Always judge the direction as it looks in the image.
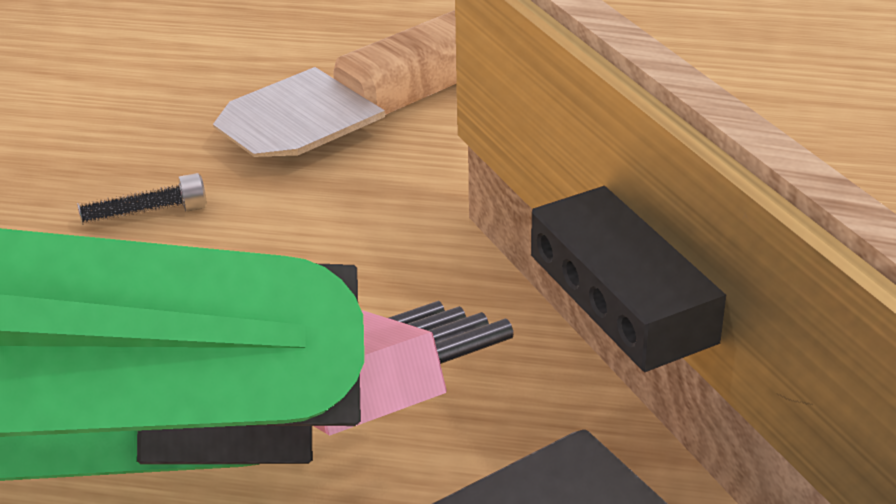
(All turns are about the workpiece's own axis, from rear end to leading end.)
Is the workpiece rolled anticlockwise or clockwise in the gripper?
clockwise
